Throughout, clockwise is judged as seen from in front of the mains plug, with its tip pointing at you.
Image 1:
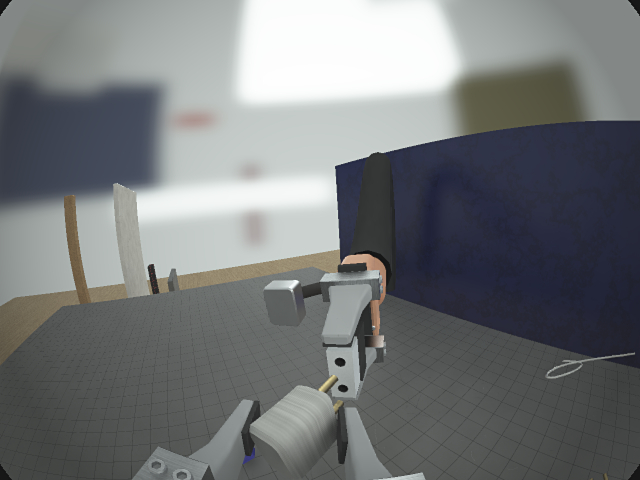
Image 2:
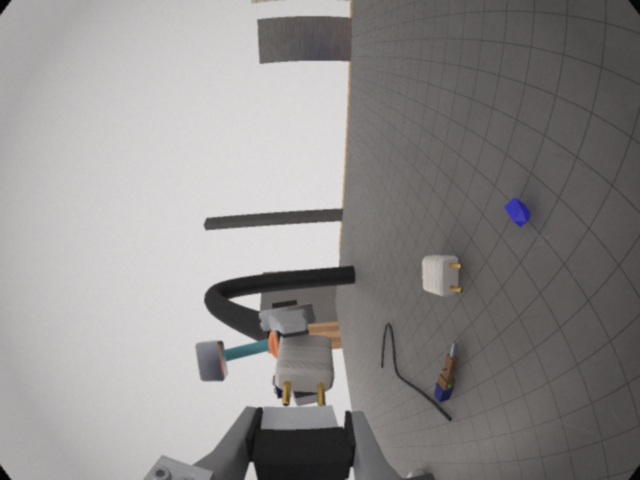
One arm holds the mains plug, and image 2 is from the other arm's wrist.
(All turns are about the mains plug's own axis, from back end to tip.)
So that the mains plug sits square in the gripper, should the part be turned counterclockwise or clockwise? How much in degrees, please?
17 deg counterclockwise
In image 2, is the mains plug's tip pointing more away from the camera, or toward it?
toward
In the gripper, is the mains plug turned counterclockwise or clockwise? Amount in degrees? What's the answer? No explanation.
17 deg clockwise
